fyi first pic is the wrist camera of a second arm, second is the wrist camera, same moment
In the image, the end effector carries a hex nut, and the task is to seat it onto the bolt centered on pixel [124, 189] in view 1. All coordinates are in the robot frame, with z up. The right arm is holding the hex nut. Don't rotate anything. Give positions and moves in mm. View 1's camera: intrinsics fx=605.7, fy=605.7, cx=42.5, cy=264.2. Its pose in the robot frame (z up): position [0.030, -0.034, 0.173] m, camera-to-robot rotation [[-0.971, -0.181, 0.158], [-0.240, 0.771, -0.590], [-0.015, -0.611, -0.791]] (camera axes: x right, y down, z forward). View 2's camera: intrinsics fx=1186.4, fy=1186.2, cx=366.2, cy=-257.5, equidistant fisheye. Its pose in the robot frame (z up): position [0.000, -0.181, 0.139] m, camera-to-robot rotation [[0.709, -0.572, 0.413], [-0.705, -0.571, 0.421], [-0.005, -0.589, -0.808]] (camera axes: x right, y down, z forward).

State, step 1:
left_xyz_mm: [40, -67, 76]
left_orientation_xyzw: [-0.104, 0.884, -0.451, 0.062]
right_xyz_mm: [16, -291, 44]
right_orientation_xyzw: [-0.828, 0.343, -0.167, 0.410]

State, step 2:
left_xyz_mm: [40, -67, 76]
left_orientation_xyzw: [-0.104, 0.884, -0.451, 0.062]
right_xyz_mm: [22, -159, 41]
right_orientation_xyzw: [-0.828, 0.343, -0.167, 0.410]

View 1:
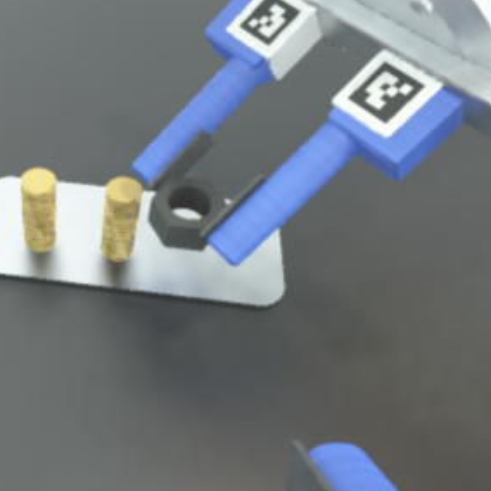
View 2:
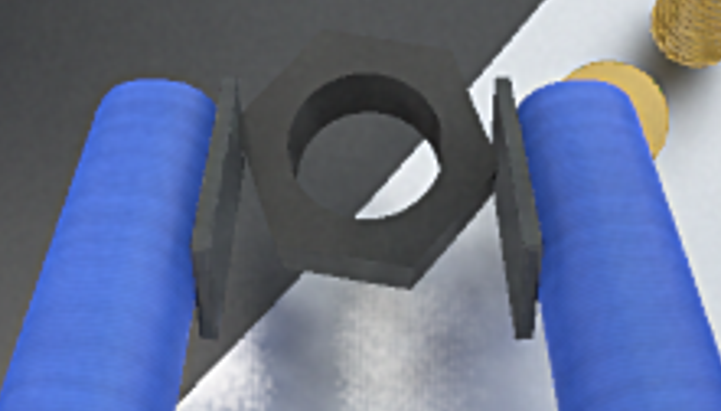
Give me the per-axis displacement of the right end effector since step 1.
[6, 132, -3]

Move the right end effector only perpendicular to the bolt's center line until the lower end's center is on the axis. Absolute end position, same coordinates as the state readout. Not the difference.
[42, -171, 41]
